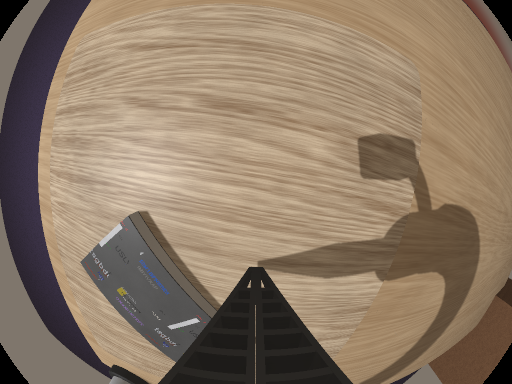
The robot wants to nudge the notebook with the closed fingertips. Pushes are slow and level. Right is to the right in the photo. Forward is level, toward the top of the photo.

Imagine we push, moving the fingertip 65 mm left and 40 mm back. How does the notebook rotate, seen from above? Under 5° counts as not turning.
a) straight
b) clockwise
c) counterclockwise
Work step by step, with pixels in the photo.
The push goes from (256, 270) to (171, 305).
In the photo, it goes mostly left.
The center of mass is at (157, 310).
The push's line passes through the center of mass.
Pushing left, through the center of mass, slides it with almost no turn.
Answer: a

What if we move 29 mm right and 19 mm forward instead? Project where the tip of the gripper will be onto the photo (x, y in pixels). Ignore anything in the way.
(304, 242)

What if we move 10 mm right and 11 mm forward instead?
(272, 255)

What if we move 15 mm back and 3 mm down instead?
(256, 285)

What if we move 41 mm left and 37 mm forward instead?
(185, 212)

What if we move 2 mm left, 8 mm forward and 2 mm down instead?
(252, 257)
